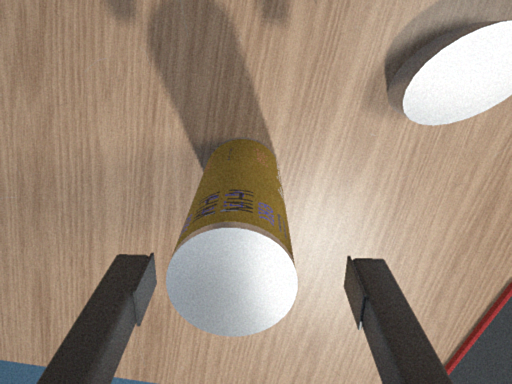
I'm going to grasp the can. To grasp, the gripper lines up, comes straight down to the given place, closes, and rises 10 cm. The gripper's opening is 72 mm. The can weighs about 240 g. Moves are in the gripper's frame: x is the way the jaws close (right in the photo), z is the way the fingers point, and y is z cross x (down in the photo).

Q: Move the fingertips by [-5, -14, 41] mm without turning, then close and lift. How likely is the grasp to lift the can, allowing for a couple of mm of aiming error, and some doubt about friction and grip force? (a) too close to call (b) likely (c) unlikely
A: c

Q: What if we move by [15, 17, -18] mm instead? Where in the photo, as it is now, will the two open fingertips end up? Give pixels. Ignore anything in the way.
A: [189, 338] and [393, 341]

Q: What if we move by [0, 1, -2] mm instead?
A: [154, 274] and [346, 278]
